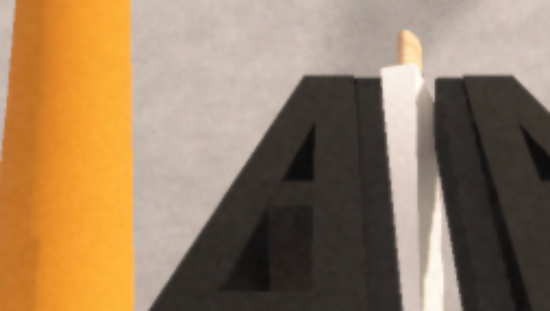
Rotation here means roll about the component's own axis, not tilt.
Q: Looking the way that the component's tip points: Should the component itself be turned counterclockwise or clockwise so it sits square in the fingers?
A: Clockwise
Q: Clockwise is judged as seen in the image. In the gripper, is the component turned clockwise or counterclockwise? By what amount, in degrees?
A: Counterclockwise, 18°
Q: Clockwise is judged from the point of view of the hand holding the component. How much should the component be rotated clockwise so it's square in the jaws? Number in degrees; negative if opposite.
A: 18
